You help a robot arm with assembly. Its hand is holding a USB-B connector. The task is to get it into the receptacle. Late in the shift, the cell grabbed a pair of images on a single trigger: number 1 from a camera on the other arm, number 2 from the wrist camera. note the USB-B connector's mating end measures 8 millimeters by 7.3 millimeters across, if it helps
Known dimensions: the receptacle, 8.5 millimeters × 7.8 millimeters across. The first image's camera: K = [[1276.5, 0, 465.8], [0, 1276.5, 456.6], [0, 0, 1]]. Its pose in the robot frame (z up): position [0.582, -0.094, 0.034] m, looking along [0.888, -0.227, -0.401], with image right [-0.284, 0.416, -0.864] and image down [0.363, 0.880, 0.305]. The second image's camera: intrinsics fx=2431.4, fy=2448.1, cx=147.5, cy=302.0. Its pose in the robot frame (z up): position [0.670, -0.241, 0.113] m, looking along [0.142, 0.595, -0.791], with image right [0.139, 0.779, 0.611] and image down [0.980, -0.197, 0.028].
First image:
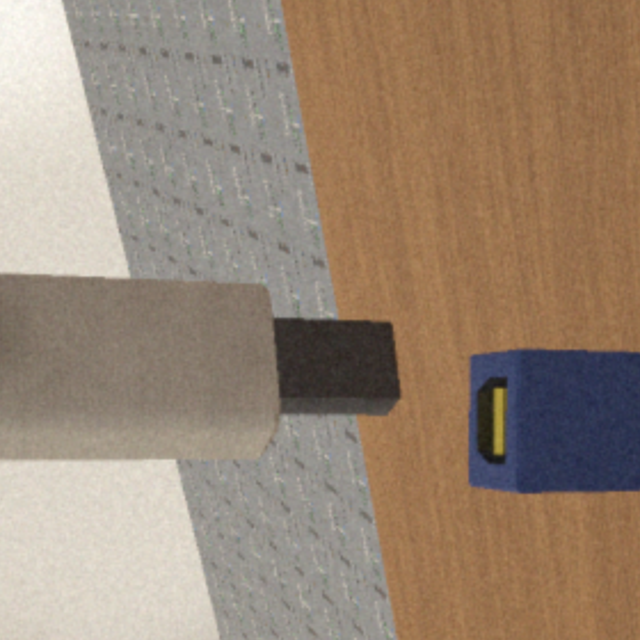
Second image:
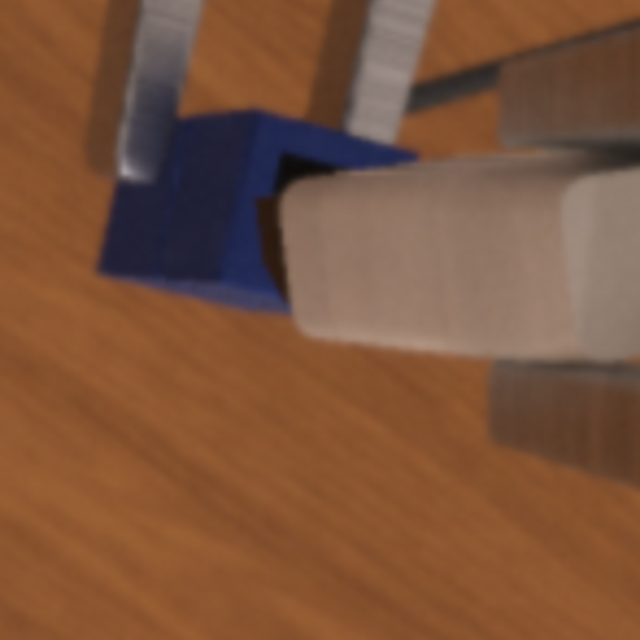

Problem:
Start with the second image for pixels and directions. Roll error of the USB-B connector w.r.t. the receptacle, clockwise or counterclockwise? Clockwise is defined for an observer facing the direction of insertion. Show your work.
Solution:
Across its tip, its midline runs from (306, 190) to (319, 296)
Matched to the receptacle, that would run from (324, 191) to (301, 296)
So it's rolled about 21° counterclockwise
Answer: Counterclockwise
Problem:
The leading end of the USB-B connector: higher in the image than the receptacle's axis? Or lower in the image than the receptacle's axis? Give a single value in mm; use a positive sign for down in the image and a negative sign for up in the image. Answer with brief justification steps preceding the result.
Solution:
Tip at (313, 243), receptacle at (322, 217)
Gap along the axis ≈ 9.8 mm
Pushed straight in, it lands at (258, 241)
Its miss has a component of 25.7 px down in the image
Scale that way ≈ 13.9 px/mm
Offset = 25.7 / 13.9 = 1.8 mm
Answer: 1.8
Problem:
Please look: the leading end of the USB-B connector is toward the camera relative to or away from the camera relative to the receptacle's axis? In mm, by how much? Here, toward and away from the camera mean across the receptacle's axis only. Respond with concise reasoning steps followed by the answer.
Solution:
The second image: tip at (313, 243), receptacle at (322, 217)
The first image: tip at (387, 374), receptacle at (491, 420)
Let g be the gap along the axis, d the offset away from the second image's camera, and s the offset downward in the second image
s ≈ 1.9 mm
In the second image it looks -0.6 mm out along the axis: 0.41 g + 0.91 d - 0.01 s = -0.6
In the first image it looks 10.2 mm out along the axis: 0.93 g - 0.08 d + 0.37 s = 10.2
Solving: g = 9.8 mm, d = -5.0 mm
Answer: Toward, 5.0 mm
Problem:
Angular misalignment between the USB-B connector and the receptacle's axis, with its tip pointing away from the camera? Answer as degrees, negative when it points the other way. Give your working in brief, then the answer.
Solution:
If it were straight, the USB-B connector would be seen about 24° from end-on
It's seen about 24° from end-on
Its tail end leans 24 - 24 = 0°
Answer: 0
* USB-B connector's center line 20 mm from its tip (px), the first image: (179, 370)
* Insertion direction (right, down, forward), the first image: [0.93, -0.01, 0.36]
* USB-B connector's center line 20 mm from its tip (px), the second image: (446, 247)
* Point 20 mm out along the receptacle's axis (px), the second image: (447, 217)
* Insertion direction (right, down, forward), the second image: [-0.34, -0.03, 0.94]
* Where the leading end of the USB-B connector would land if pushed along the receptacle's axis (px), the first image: (480, 376)
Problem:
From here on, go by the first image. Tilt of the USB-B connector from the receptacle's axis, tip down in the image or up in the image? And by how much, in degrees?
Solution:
0 deg
